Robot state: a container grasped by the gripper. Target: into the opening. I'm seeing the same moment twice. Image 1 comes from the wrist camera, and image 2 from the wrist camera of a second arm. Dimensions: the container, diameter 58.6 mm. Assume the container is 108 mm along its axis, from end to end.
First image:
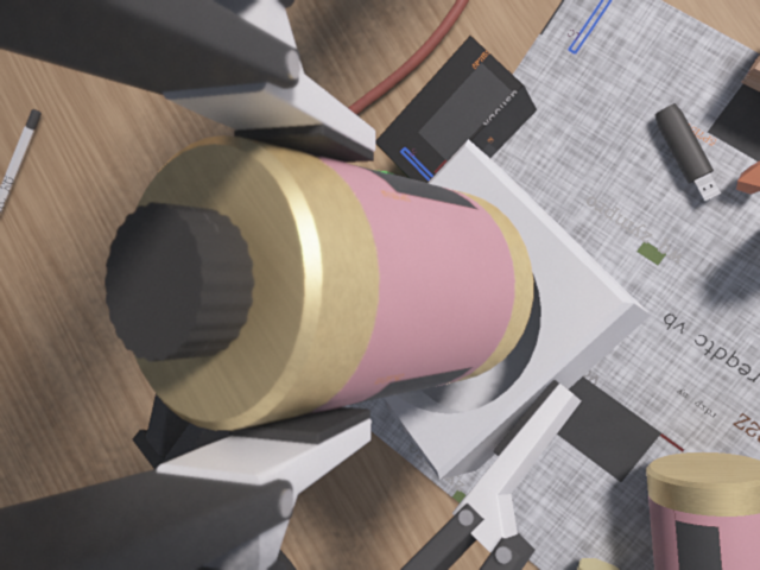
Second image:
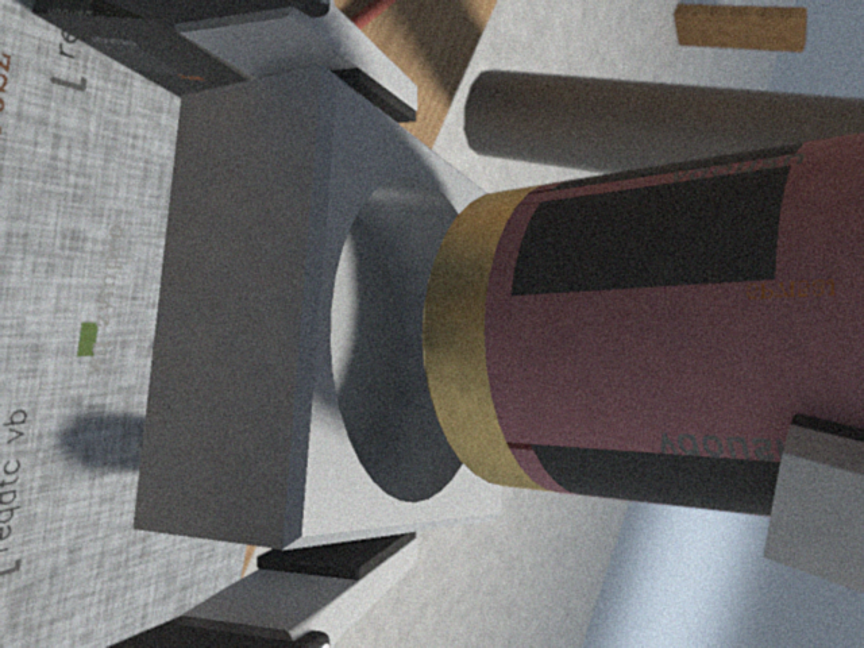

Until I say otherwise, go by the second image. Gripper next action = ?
Tilt the container's back end 10 degrees farther from the camera, pivoting on its leading end. Move the container 9.8 mm closer to the camera. Then slide it straight in.
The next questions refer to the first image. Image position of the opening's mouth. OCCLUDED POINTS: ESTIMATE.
(446, 315)
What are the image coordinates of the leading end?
(447, 286)
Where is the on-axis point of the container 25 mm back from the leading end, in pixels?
(402, 285)
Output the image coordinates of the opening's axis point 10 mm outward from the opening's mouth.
(433, 312)
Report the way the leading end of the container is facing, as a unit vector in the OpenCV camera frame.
[0.58, 0.01, 0.81]
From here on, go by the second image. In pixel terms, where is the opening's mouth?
(424, 338)
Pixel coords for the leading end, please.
(506, 338)
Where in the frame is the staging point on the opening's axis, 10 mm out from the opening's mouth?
(469, 337)
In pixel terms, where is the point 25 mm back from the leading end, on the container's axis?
(622, 335)
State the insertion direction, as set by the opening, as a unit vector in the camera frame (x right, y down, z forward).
[-0.88, 0.03, 0.47]
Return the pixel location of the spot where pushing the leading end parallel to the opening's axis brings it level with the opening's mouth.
(446, 339)
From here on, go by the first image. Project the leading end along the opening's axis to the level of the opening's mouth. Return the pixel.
(464, 292)
